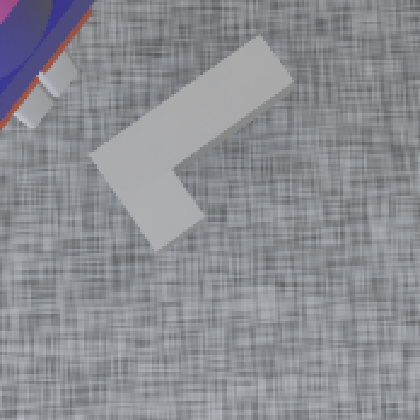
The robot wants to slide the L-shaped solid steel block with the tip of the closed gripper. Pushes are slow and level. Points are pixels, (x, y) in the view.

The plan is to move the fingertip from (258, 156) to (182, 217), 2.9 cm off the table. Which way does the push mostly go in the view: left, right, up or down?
left

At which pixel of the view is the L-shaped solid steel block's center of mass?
(187, 142)

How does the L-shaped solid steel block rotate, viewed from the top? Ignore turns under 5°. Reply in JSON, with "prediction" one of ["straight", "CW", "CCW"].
{"prediction": "CW"}
